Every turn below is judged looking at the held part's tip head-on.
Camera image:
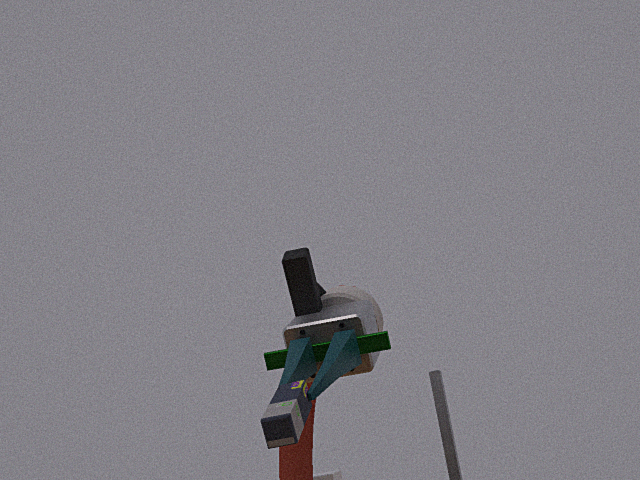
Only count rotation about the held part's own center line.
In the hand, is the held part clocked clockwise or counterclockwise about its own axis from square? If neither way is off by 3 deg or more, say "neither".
neither

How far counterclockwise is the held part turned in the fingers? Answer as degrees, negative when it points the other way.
1
